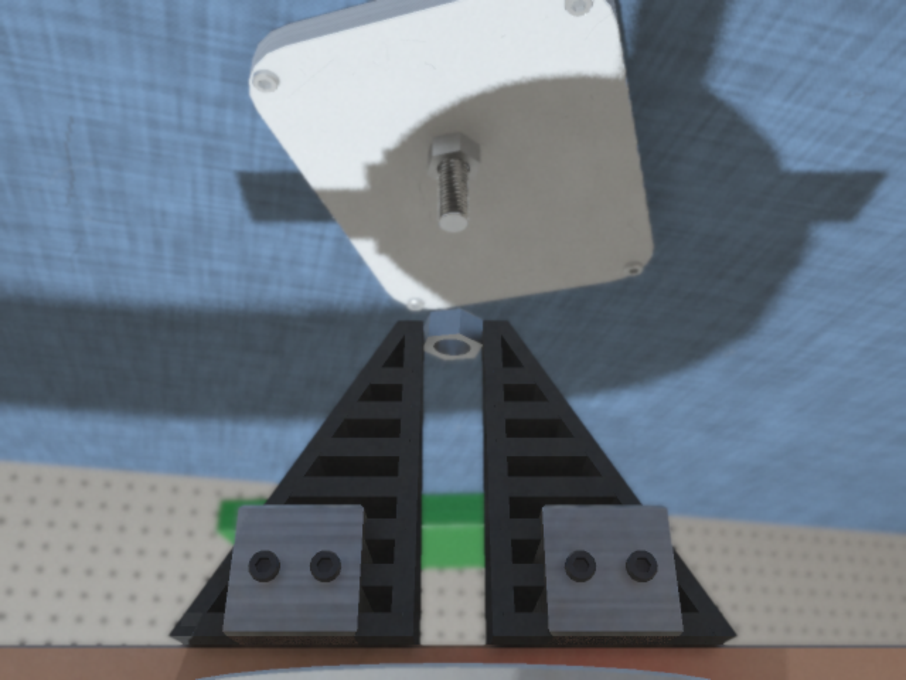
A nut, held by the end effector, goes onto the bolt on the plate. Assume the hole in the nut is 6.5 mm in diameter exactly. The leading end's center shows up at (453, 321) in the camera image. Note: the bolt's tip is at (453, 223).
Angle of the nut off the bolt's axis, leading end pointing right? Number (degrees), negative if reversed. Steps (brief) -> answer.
Leading end at (453, 321)
10 mm back along its center line: (450, 373)
If it were straight, that would be at (453, 372)
The difference has a component of 3.5 px left
At about 5.83 px/mm, that's 3.5 / 5.83 = 0.6 mm
Its tail end leans asin(0.6 / 10) = 3° that way, so its leading end points right
Answer: 3
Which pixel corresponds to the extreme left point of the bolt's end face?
(438, 223)
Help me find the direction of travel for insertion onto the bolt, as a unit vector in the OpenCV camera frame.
[0.00, -0.88, 0.48]
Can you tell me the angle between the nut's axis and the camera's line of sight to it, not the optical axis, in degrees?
62
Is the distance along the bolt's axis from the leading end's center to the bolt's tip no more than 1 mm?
no
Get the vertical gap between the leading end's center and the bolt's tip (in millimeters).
21.5
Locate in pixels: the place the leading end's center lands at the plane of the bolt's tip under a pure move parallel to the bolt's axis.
(453, 223)
